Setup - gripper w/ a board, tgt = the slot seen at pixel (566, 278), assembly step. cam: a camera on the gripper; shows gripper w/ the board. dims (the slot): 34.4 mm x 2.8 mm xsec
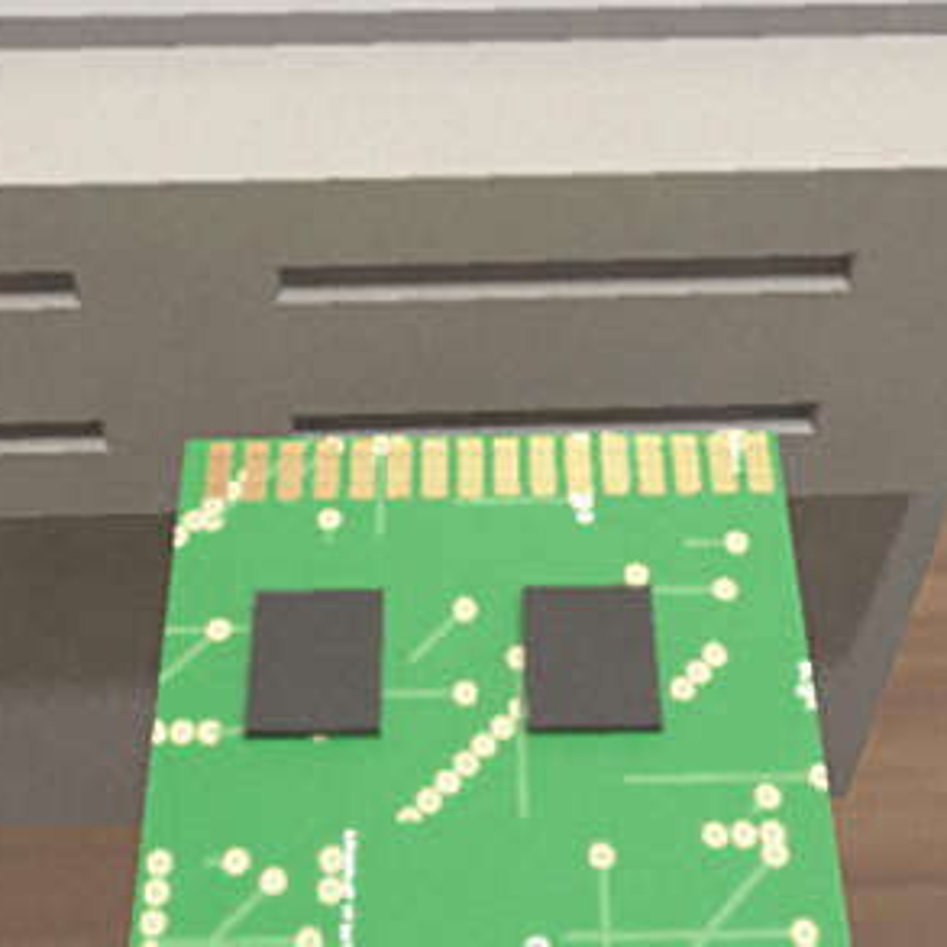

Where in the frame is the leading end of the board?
[480, 441]

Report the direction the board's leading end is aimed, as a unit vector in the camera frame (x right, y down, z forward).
[-0.01, -0.70, 0.72]

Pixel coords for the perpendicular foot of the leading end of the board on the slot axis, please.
[581, 417]

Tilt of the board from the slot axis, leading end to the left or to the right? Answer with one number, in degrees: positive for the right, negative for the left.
+2

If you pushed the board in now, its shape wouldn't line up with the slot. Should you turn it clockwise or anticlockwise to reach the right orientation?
Turn it clockwise.

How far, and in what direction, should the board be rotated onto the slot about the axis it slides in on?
2 degrees clockwise

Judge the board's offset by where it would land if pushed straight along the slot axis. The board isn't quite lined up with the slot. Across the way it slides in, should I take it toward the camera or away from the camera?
toward

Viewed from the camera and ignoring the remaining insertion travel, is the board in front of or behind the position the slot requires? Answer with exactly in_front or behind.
behind

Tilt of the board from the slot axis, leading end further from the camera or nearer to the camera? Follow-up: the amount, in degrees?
Nearer, 1°
